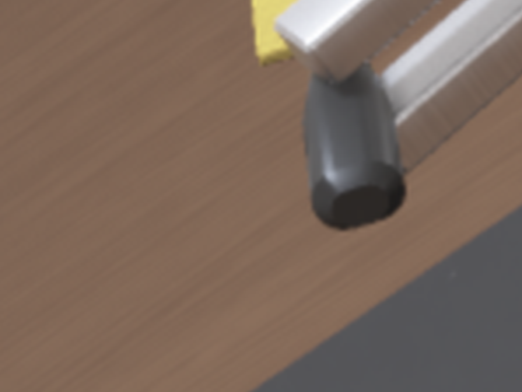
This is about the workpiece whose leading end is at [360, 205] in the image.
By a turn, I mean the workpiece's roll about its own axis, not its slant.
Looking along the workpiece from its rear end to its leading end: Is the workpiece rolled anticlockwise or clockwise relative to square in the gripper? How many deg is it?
Anticlockwise, 17.1°
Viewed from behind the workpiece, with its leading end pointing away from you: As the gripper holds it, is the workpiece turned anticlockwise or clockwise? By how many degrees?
Anticlockwise, 17.1°
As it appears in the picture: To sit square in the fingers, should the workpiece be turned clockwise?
No
